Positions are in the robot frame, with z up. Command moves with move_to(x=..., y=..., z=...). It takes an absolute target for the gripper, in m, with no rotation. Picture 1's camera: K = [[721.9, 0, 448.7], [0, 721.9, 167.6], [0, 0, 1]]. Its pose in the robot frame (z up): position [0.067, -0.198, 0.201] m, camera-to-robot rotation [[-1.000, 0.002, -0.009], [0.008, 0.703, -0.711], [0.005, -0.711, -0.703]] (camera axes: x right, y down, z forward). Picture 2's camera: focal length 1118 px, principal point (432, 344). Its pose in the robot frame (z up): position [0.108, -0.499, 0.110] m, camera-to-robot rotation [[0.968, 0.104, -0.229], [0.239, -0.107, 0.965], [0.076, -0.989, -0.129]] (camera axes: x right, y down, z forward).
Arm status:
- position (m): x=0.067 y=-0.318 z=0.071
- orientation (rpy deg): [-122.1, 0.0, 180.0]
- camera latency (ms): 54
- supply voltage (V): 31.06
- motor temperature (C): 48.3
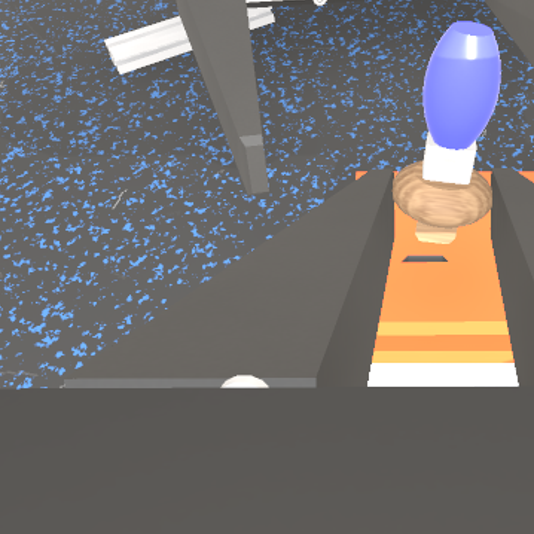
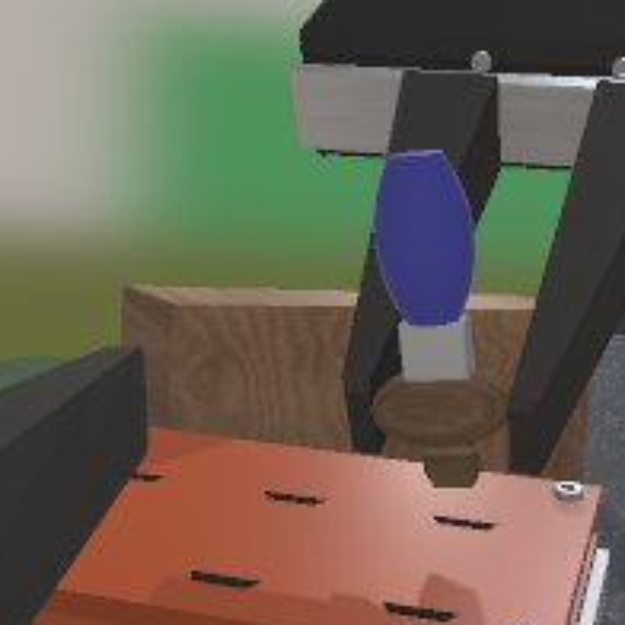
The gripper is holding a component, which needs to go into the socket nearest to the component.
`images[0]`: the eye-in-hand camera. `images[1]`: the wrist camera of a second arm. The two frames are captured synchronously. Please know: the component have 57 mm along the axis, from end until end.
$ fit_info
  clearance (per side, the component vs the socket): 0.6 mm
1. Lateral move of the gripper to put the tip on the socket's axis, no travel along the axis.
move_to(x=0.069, y=-0.319, z=0.071)
